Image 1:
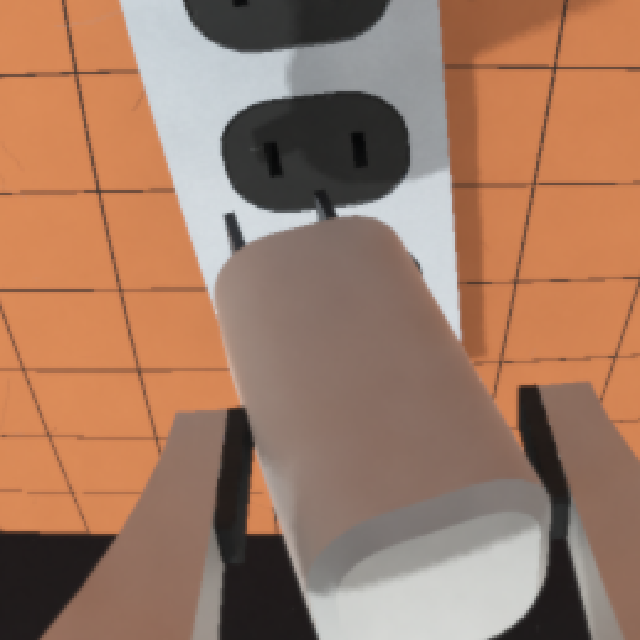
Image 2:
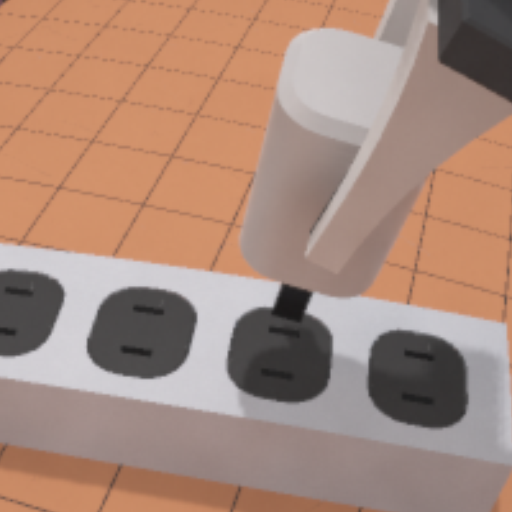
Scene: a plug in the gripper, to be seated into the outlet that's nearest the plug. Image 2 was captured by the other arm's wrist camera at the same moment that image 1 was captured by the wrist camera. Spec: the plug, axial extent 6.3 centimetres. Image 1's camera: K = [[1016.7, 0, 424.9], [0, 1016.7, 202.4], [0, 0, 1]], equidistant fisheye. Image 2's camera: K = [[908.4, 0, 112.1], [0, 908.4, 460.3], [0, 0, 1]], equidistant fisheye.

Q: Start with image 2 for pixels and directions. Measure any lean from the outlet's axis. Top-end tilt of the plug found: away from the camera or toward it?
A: The top end is tilted 16° toward the camera.
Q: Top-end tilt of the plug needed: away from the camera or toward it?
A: The top end needs tilting 16° away from the camera.
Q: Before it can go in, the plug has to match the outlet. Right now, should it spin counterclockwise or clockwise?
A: counterclockwise
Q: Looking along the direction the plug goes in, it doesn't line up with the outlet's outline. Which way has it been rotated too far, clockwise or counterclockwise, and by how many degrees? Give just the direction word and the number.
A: clockwise 3
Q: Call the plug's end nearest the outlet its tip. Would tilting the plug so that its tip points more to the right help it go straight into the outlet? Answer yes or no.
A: yes
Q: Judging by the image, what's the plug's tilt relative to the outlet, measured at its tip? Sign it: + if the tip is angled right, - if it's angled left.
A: -6°
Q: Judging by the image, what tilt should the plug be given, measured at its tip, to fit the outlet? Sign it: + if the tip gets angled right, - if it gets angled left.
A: 6°
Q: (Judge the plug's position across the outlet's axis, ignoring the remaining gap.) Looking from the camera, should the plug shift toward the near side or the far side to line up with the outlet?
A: Near side
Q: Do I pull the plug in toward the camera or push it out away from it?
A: Pull it in toward the camera, 5.6 mm.
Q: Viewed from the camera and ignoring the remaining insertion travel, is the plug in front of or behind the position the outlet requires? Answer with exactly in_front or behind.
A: behind
